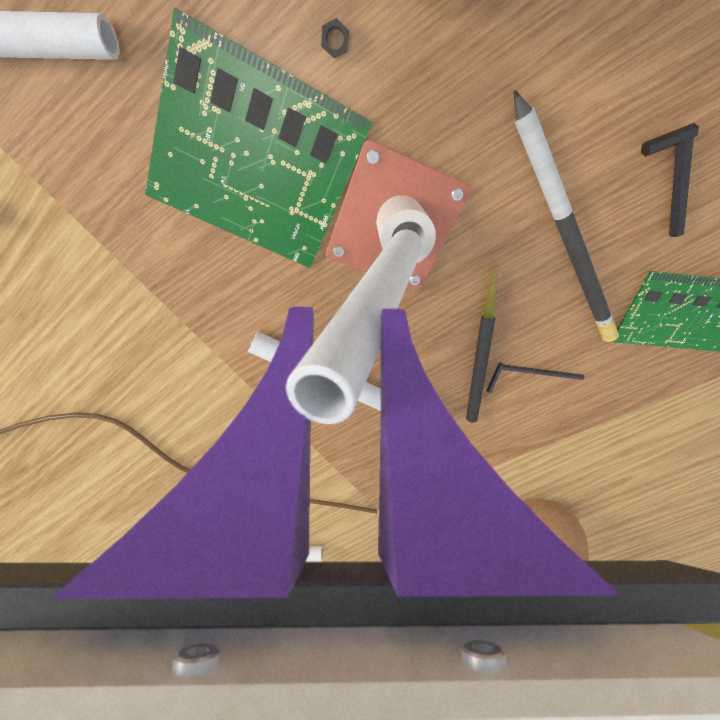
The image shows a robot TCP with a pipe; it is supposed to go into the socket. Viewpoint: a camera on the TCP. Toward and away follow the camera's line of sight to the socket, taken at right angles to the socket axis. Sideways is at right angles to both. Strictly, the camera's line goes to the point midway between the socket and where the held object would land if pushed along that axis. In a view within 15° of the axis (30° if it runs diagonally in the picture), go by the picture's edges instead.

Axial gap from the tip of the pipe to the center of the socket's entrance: 8 mm
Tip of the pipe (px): (406, 246)
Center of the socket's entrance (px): (408, 238)
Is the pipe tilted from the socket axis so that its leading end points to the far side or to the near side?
Far side
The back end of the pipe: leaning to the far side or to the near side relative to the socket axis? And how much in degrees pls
9° to the near side
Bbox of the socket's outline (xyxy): [391, 221, 424, 255]
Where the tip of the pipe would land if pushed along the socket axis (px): (403, 240)
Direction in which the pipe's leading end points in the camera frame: [0.25, -0.51, 0.82]
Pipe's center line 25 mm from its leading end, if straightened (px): (415, 269)
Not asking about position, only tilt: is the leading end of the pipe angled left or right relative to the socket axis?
Right
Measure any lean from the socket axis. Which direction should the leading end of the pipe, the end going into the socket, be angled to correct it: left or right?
left
